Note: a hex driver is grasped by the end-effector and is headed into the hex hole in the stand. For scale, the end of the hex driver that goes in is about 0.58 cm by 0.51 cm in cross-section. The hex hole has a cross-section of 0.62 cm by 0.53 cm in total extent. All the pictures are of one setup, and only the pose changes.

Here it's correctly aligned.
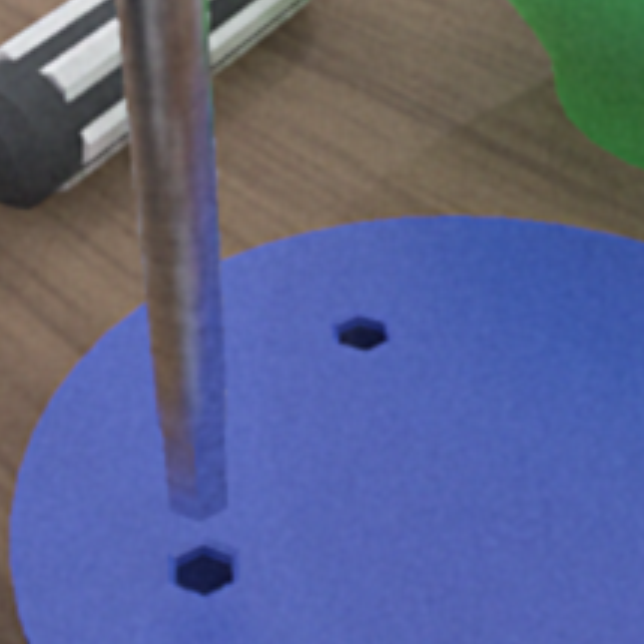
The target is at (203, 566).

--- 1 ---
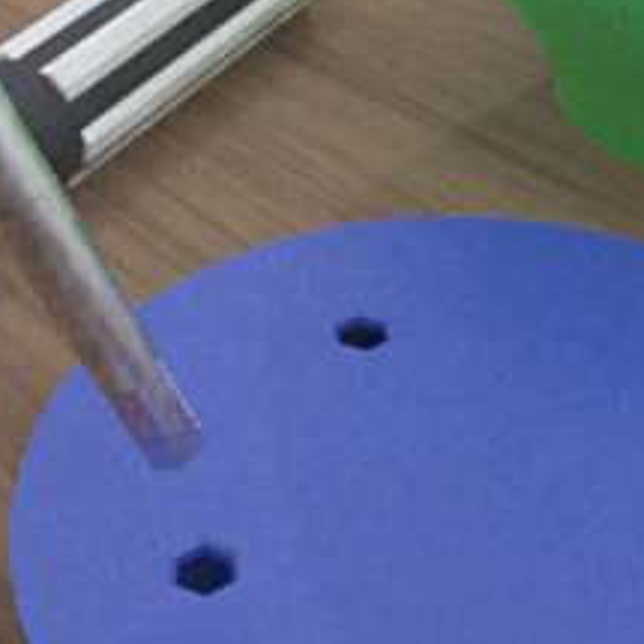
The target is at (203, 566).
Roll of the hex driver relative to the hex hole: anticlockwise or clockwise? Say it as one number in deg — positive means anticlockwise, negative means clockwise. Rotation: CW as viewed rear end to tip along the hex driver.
14.7
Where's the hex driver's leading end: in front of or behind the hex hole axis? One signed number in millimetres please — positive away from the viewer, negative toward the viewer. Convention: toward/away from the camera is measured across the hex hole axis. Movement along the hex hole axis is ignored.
0.4
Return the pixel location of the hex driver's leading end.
(177, 449)
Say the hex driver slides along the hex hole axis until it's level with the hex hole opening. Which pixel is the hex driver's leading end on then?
(187, 564)
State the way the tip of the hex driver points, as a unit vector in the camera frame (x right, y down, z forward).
[0.44, 0.68, 0.59]

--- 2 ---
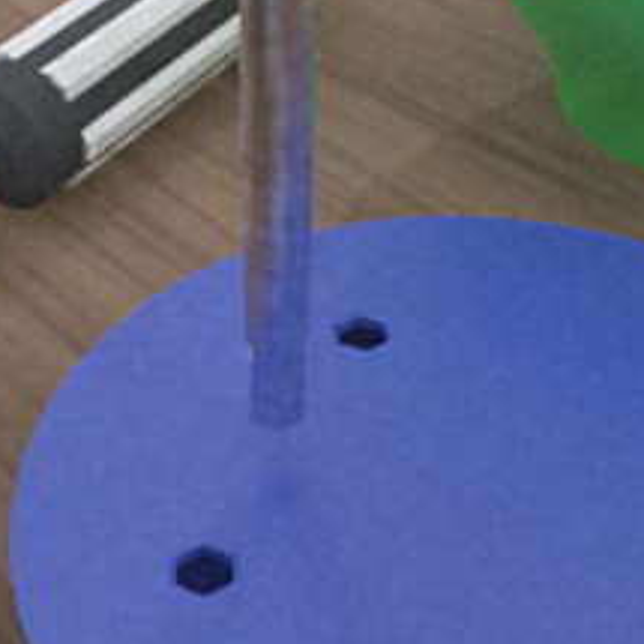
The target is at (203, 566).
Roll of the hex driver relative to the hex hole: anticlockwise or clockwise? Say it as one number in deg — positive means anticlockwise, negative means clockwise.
-2.3
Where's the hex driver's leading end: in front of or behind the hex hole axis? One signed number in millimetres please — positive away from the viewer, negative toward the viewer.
14.4
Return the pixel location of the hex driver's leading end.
(276, 412)
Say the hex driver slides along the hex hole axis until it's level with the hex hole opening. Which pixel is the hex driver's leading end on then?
(277, 451)
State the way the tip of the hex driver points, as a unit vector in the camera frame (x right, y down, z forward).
[0.09, 0.73, 0.68]

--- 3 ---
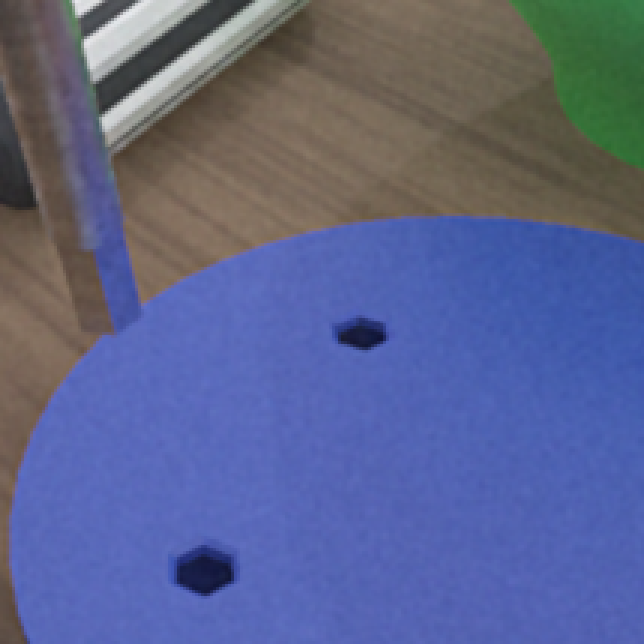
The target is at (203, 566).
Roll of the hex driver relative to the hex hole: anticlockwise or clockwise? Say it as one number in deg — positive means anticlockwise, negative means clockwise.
12.2
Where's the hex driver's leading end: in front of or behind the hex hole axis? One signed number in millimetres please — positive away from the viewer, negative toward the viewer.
4.0
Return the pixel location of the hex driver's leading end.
(109, 314)
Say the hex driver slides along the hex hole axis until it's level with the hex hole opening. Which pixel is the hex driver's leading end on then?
(137, 539)
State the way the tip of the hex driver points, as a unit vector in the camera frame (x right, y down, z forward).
[0.19, 0.64, 0.75]

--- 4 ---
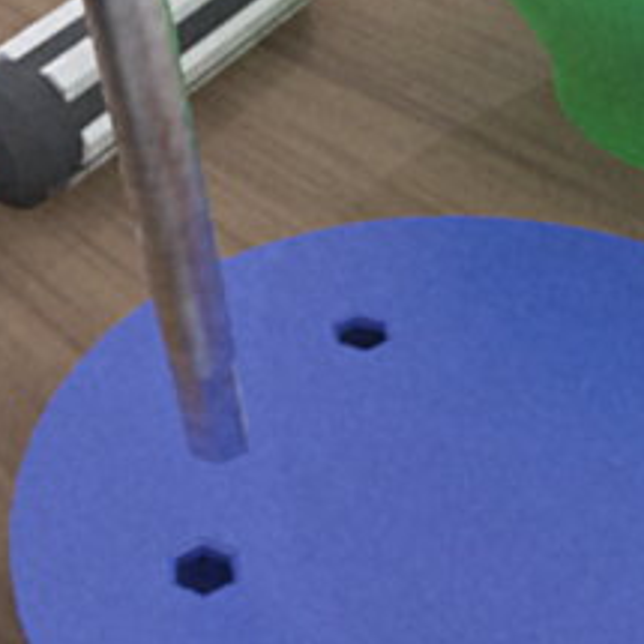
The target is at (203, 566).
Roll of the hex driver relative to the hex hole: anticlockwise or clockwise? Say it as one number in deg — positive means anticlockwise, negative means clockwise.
-5.1
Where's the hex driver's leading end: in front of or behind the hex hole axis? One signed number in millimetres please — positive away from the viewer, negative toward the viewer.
3.4
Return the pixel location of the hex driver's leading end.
(220, 445)
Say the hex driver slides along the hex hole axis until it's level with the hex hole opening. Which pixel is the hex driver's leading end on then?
(225, 536)
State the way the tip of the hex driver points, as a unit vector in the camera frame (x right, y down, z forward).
[0.22, 0.76, 0.61]

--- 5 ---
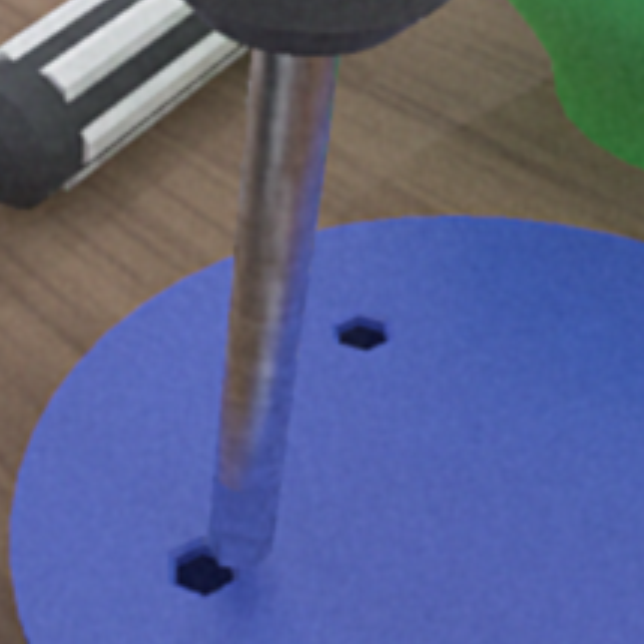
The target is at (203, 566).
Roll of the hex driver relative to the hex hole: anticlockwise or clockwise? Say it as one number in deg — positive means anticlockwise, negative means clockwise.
18.7
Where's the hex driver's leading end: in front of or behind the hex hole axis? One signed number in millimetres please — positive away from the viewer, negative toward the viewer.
-0.3
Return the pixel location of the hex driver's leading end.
(239, 549)
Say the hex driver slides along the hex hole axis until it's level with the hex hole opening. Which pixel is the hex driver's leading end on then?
(240, 567)
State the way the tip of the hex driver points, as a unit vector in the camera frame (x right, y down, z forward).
[0.00, 0.76, 0.64]

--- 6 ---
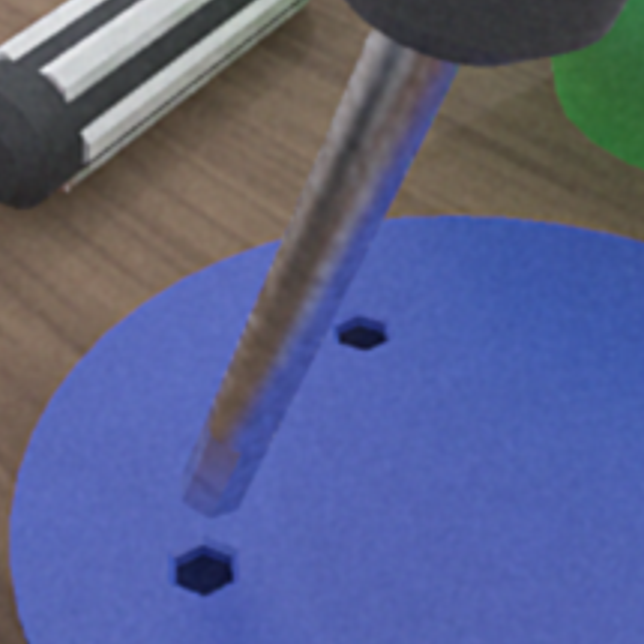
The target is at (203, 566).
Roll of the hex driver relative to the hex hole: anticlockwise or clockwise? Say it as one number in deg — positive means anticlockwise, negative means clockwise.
-1.1
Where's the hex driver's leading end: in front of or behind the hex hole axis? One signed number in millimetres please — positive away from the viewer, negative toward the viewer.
1.3
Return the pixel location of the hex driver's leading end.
(208, 495)
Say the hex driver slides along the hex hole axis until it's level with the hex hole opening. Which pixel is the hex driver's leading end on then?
(212, 555)
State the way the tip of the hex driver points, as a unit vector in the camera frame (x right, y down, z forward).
[-0.20, 0.64, 0.74]

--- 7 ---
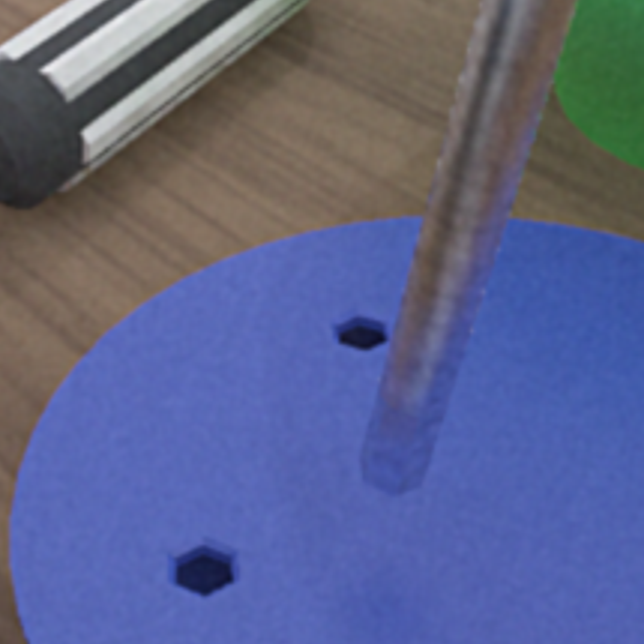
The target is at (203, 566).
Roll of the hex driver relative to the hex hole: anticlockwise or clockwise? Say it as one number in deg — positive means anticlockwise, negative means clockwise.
0.0
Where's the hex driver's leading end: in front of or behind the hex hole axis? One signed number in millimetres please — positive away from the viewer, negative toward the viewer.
3.2
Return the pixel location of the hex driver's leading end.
(389, 475)
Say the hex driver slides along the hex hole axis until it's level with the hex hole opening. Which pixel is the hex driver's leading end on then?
(384, 542)
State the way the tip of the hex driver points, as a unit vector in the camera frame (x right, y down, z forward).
[-0.04, 0.73, 0.68]
